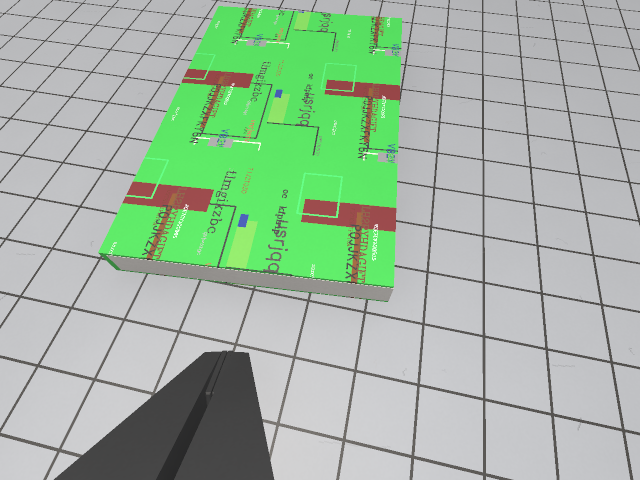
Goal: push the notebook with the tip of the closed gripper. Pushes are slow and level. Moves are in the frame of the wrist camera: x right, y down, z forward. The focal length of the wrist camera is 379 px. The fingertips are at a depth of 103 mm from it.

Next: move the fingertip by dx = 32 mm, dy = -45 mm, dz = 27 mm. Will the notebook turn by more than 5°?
Yes.

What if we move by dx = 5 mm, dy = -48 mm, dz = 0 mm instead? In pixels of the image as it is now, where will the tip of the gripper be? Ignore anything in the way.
(246, 181)

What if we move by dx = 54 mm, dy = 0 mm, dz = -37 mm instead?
(491, 426)

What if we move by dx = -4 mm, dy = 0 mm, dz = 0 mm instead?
(213, 359)
